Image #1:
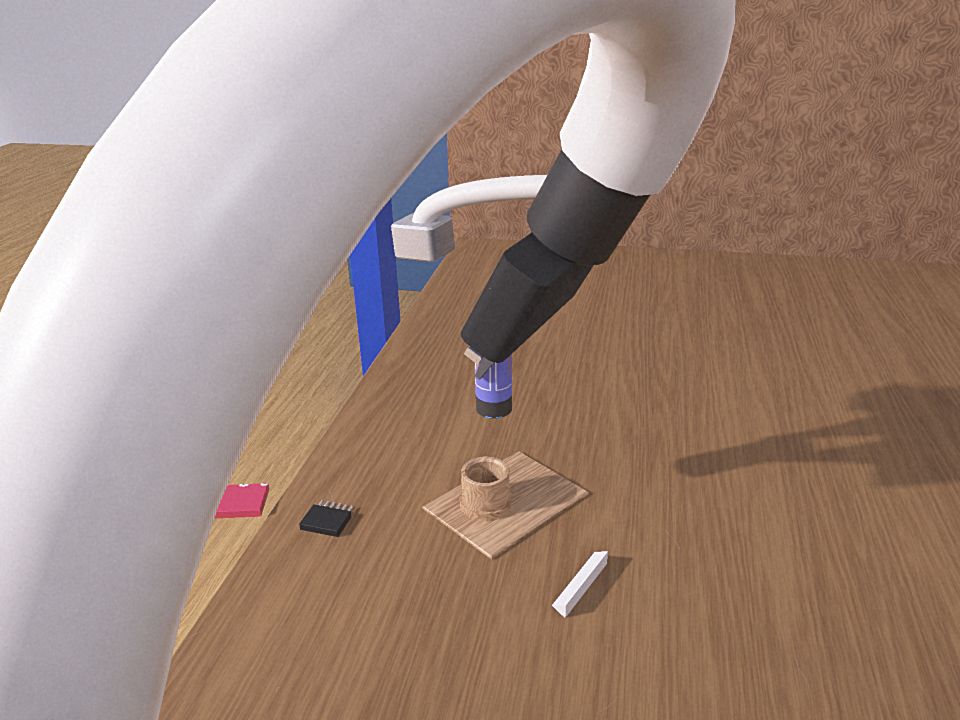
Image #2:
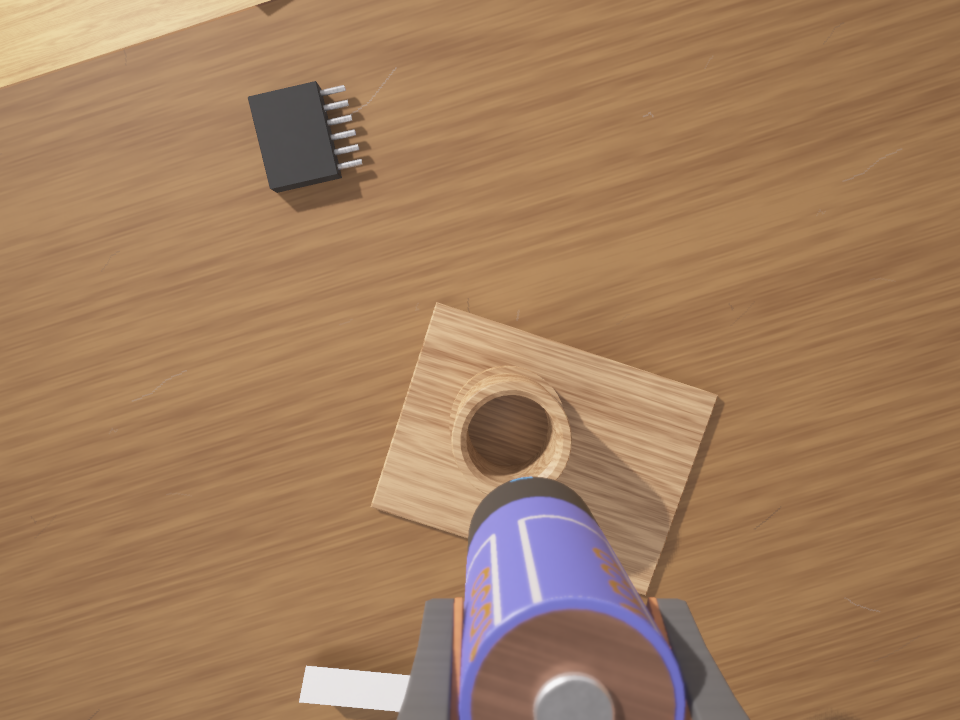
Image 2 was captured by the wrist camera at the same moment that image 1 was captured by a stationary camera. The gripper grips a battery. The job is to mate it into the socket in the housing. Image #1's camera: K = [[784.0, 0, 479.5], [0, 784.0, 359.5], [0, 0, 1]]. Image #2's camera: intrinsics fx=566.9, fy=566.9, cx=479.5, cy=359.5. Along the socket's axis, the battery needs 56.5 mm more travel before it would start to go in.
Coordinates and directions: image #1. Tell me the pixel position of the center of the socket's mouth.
(485, 470)
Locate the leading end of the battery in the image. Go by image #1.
(494, 409)
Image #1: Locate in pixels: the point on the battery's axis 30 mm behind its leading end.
(493, 372)
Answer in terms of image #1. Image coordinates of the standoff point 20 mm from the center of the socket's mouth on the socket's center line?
(484, 448)
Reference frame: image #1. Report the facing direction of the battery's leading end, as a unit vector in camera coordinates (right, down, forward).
[0.02, 0.88, 0.48]
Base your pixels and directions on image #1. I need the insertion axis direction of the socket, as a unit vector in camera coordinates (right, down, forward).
[0.02, 0.88, 0.48]
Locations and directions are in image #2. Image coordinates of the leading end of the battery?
(532, 539)
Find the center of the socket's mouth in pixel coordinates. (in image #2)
(511, 441)
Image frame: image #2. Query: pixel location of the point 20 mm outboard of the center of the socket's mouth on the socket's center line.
(516, 457)
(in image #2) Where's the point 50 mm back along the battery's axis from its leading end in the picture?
(572, 708)
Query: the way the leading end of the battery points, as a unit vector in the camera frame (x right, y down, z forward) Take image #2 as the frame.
[0.00, -0.07, 1.00]
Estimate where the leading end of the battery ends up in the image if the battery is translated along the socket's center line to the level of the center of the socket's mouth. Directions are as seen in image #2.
(515, 466)
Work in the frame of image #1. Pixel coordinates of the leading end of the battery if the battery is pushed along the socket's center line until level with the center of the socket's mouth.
(494, 472)
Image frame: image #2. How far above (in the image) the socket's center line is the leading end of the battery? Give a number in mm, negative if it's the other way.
-8
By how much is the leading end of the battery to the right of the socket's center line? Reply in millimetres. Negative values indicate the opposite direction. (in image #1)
7
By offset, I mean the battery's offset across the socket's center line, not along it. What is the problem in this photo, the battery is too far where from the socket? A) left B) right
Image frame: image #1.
B
